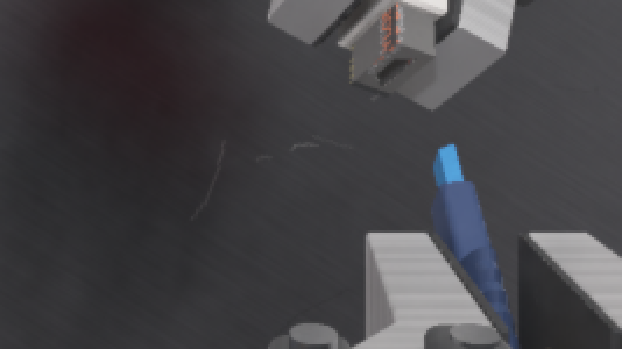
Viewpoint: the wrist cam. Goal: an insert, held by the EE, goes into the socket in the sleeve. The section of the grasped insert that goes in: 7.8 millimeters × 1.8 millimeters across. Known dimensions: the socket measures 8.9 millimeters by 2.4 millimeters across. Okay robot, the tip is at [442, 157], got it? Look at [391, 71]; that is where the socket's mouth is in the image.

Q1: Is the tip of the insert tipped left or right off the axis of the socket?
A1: left
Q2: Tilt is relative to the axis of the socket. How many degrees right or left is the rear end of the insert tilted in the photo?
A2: 9.4° right.
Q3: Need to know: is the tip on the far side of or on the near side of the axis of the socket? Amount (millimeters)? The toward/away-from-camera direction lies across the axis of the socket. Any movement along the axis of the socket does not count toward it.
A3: 3.8 mm to the far side
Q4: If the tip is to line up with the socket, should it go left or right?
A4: left
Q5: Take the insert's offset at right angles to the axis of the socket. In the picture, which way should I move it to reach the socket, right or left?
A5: left
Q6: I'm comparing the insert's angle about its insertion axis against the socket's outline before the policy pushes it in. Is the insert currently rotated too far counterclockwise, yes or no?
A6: Yes.
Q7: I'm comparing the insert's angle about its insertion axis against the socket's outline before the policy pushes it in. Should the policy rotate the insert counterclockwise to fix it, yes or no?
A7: No.
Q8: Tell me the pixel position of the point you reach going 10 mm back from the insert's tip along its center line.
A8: [458, 224]
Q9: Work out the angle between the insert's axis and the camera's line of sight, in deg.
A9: 62.1
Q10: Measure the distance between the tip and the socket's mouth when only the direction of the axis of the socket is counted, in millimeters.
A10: 11.8
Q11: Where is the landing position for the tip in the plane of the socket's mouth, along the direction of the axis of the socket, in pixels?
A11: [438, 85]
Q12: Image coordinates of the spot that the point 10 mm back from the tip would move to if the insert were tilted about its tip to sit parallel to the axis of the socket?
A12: [445, 224]
